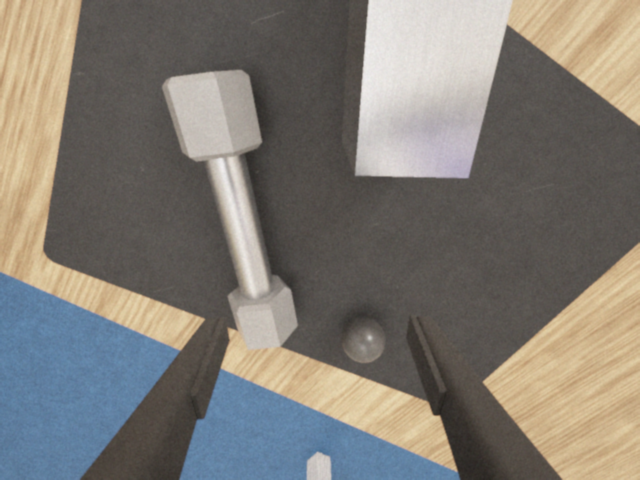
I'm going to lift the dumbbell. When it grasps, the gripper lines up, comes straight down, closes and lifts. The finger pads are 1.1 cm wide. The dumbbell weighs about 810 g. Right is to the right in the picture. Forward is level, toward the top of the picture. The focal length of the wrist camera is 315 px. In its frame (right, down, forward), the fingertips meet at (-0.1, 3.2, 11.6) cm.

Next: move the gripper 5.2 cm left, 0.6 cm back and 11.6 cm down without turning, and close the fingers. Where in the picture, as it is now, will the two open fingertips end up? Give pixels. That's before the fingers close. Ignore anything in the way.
(195, 218) and (290, 217)

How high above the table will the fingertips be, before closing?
0.6 cm

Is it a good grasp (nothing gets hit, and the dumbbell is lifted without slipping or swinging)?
Yes
